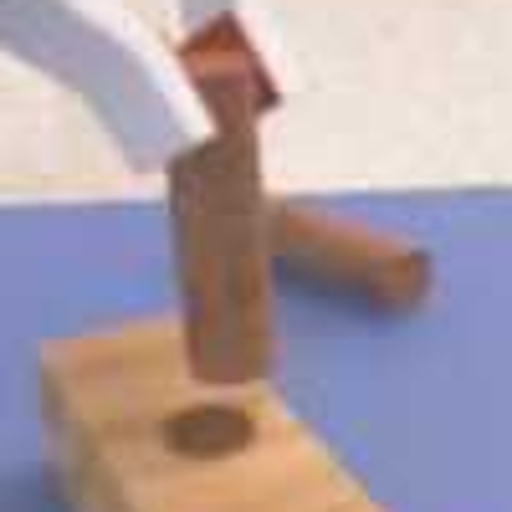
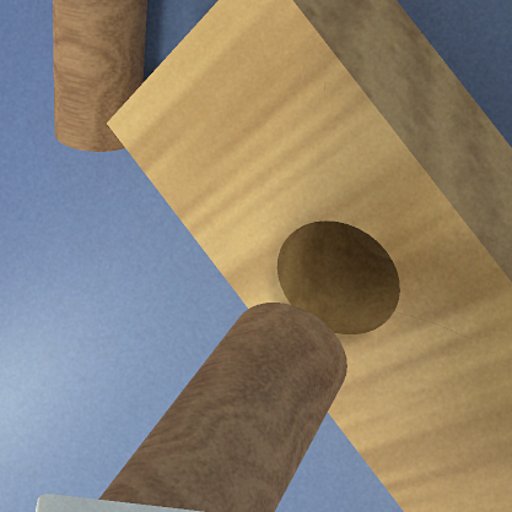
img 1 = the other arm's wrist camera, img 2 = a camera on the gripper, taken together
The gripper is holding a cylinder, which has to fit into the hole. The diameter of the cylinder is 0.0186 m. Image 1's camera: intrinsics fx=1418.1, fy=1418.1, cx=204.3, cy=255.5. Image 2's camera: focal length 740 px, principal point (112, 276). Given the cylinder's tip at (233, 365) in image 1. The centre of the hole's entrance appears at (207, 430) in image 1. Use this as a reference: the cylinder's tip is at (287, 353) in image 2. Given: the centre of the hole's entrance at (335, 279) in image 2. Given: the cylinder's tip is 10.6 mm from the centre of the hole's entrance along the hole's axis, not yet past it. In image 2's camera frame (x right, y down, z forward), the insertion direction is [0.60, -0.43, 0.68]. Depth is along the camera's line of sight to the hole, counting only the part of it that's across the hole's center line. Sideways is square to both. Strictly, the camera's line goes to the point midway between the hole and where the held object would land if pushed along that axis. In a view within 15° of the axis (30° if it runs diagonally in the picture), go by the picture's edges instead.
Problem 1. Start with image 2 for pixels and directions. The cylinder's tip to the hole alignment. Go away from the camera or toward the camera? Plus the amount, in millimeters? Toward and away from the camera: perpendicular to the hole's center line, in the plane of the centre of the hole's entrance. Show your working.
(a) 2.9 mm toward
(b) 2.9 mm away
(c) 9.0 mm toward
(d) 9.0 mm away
Image 2: tip at (287, 353), hole at (335, 279)
Image 1: tip at (233, 365), hole at (207, 430)
Let g be the gap along the axis, d the offset away from image 2's camera, and s the offset to the right in image 2
s ≈ 2.0 mm
In image 2 it looks 13.5 mm out along the axis: 0.58 g + 0.82 d - 0.01 s = 13.5
In image 1 it looks 12.7 mm out along the axis: 0.85 g + 0.32 d + 0.43 s = 12.7
Solving: g = 10.5 mm, d = 9.0 mm
So: c

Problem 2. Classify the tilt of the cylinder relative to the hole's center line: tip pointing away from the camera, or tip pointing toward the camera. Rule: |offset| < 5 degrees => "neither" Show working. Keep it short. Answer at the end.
If it were straight, the cylinder would be seen about 42° from end-on
It's seen about 42° from end-on
Its rear end leans 42 - 42 = 0°
So: neither

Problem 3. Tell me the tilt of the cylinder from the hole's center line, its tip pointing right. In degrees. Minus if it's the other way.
-5
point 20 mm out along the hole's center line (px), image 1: (202, 343)
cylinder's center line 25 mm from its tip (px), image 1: (221, 250)
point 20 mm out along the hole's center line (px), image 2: (279, 341)
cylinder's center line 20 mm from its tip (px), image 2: (234, 435)
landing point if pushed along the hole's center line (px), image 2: (315, 321)
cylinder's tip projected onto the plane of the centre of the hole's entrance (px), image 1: (235, 410)

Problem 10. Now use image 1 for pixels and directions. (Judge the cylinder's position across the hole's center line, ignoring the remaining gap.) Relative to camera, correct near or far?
Near

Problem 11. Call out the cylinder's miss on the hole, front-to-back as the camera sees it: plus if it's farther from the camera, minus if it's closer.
+7.1 mm
